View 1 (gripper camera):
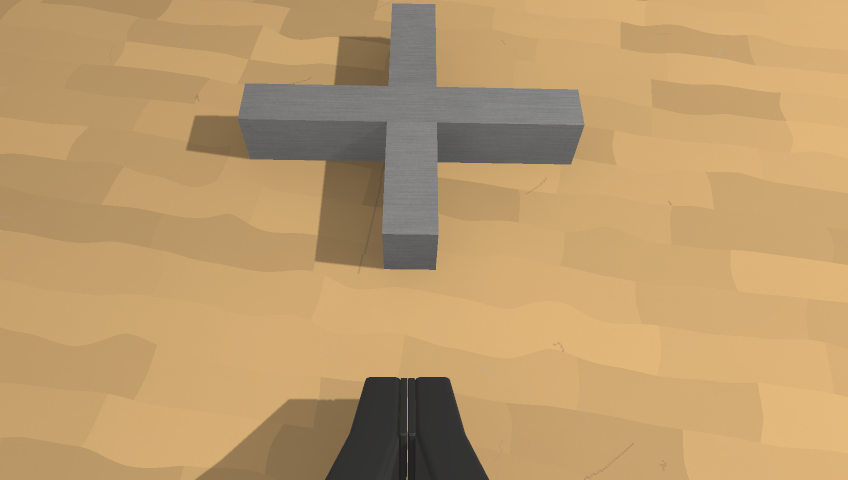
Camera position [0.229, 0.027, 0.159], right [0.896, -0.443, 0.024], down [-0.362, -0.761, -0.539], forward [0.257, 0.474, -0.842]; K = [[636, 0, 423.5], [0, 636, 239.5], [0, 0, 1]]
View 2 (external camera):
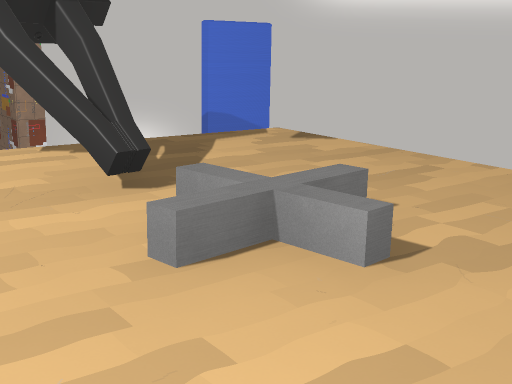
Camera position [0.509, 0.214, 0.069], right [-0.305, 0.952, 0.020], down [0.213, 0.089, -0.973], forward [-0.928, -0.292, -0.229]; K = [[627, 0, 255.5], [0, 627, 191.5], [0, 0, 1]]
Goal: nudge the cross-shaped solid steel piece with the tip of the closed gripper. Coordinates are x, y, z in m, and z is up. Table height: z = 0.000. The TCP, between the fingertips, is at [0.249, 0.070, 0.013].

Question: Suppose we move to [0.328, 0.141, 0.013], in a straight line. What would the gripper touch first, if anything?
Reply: The cross-shaped solid steel piece
